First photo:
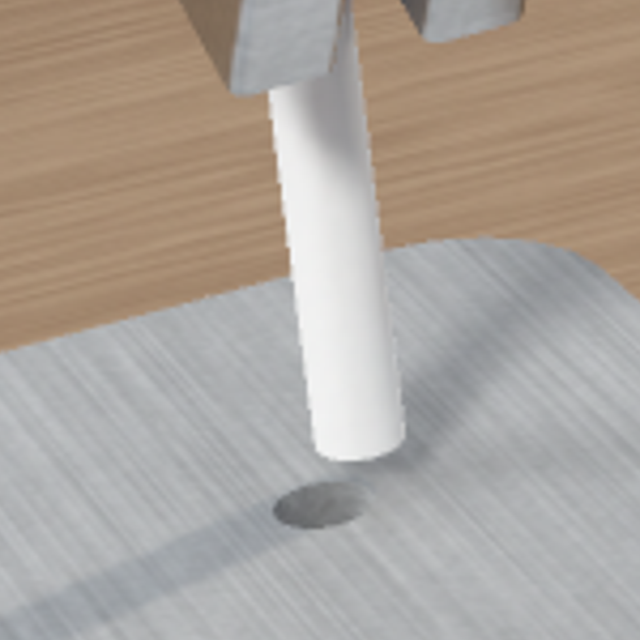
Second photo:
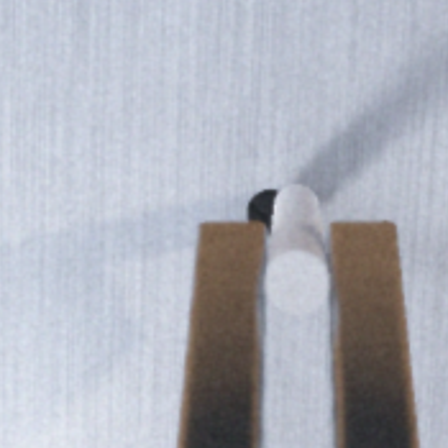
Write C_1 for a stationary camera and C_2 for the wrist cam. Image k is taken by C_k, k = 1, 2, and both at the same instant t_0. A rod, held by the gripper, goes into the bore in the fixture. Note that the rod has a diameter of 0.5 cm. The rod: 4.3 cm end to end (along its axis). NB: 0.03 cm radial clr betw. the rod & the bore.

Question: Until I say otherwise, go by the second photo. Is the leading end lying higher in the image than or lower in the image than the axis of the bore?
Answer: higher
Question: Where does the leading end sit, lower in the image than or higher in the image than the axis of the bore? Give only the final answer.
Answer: higher
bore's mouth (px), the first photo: [324, 504]
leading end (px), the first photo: [360, 439]
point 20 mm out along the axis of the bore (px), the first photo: [281, 178]
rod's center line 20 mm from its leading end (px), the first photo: [318, 112]
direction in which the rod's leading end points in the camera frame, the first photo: [0.06, 0.92, 0.38]
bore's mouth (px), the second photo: [270, 213]
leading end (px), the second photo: [296, 206]
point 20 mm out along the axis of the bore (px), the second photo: [266, 242]
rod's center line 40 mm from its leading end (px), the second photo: [297, 275]
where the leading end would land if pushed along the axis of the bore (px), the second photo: [296, 203]
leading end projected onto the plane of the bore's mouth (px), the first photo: [365, 481]
